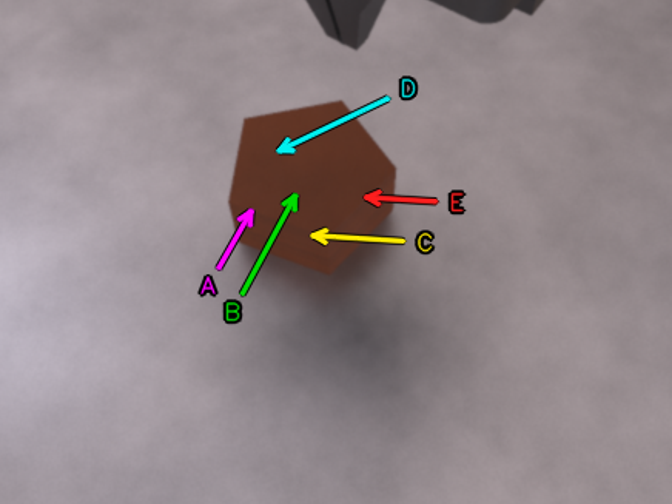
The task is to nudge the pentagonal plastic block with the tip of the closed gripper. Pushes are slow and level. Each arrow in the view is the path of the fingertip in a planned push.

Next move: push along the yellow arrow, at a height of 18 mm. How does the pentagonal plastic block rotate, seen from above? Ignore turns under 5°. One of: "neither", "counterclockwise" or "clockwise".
clockwise

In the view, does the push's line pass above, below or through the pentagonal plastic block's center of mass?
Below it

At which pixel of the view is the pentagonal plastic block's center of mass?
[309, 184]

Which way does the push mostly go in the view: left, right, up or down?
left

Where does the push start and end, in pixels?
From [403, 241] to [313, 235]
